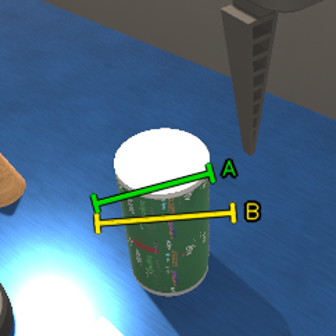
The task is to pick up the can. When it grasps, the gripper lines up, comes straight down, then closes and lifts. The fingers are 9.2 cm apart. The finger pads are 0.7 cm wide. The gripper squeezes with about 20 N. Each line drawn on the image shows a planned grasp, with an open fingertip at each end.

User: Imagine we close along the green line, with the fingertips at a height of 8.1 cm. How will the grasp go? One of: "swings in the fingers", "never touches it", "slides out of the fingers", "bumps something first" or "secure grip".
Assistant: secure grip
